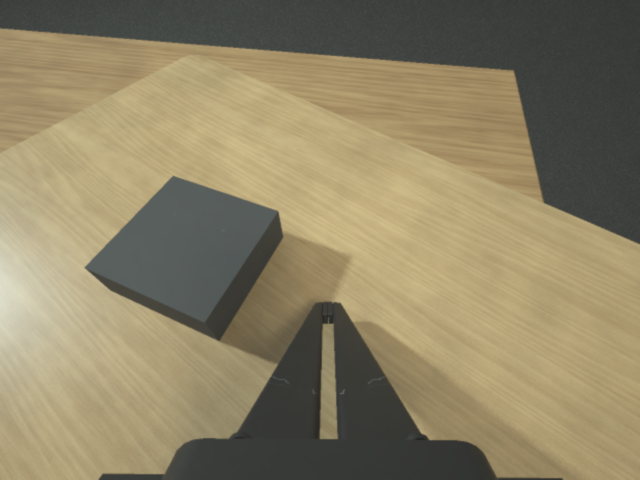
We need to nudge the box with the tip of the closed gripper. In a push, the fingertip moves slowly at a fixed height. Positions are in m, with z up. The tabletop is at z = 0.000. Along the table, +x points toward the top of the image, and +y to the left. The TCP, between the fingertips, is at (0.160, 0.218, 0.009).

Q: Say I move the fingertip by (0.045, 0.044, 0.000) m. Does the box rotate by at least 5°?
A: Yes
